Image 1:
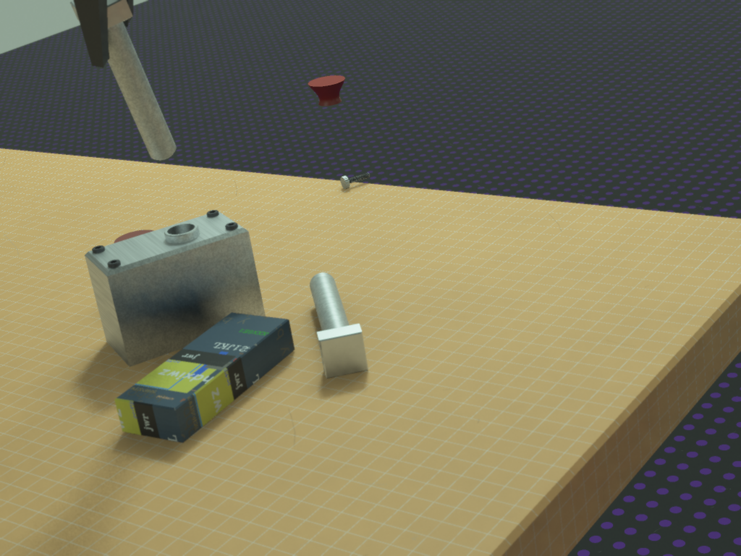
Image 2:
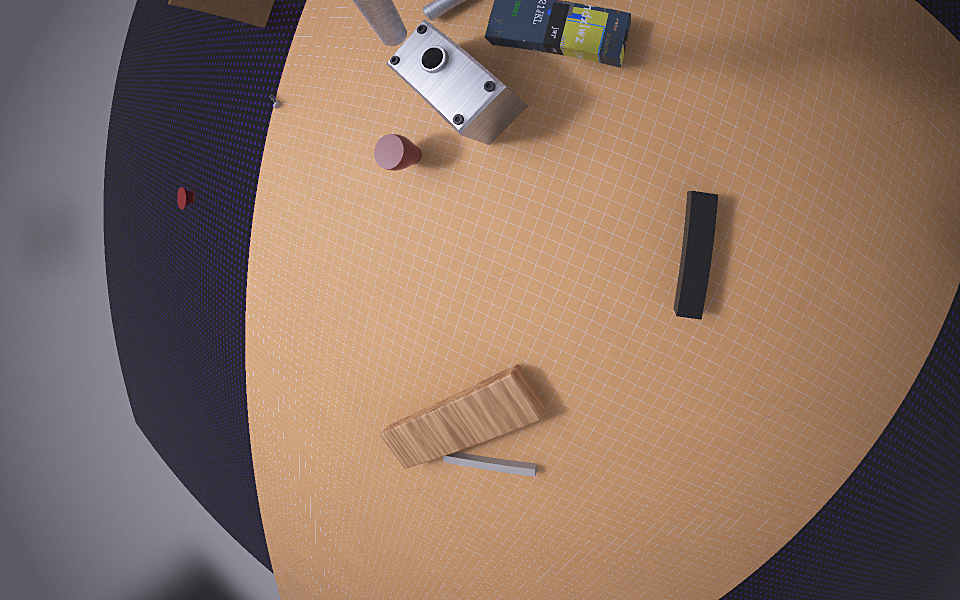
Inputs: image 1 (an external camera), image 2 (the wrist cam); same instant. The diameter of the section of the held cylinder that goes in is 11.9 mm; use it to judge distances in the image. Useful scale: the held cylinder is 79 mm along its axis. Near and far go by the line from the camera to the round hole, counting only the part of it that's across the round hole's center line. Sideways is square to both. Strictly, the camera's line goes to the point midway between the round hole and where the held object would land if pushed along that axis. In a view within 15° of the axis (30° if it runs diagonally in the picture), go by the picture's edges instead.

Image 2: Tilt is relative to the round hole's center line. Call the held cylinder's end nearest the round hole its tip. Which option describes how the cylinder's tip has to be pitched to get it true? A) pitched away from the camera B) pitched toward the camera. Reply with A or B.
B

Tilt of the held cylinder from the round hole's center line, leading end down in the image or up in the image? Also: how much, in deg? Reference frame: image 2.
down, 13°

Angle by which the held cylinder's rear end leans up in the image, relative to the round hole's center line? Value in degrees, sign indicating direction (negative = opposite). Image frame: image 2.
13

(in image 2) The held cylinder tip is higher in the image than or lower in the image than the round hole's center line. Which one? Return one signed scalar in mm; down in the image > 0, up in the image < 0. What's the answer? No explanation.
0.1

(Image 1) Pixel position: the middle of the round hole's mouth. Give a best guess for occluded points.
(181, 229)

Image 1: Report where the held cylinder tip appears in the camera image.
(164, 153)

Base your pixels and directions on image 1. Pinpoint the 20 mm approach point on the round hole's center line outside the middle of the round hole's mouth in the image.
(171, 186)

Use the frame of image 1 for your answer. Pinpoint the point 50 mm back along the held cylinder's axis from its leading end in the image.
(122, 58)

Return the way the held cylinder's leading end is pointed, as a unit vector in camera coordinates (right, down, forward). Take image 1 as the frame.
[0.23, 0.71, 0.67]

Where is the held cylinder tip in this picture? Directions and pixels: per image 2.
(394, 35)

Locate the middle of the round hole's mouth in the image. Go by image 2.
(432, 58)

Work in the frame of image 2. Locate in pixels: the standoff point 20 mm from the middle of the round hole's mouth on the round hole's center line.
(412, 46)

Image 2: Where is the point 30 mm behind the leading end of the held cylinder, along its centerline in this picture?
(376, 6)

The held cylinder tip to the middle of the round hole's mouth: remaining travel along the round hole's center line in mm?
35.6 mm

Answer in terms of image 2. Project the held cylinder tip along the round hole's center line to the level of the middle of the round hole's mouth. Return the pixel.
(432, 58)

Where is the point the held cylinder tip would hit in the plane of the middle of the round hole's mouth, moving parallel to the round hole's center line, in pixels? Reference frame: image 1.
(180, 229)

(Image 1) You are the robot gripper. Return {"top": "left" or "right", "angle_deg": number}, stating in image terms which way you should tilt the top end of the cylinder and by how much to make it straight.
{"top": "right", "angle_deg": 9}
